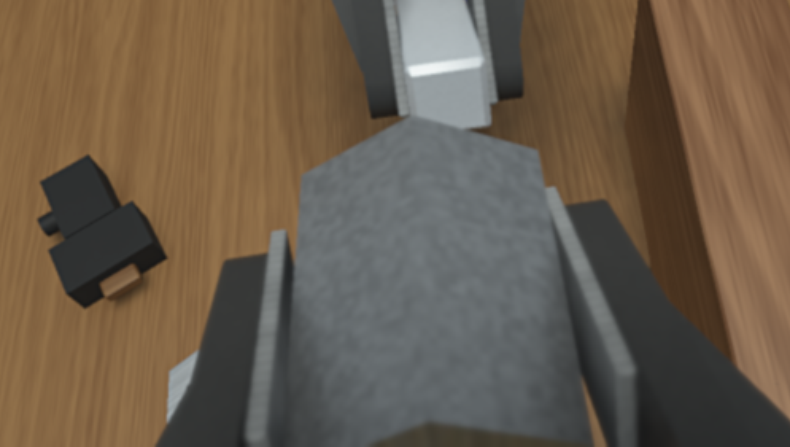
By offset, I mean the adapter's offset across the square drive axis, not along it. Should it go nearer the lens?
No
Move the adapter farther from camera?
Yes
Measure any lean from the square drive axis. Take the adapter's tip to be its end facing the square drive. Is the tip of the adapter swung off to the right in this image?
Yes.
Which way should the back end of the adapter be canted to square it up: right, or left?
It should be canted right.
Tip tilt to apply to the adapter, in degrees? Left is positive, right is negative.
+4°
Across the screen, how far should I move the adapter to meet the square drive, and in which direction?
5.6 mm to the right
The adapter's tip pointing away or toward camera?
toward
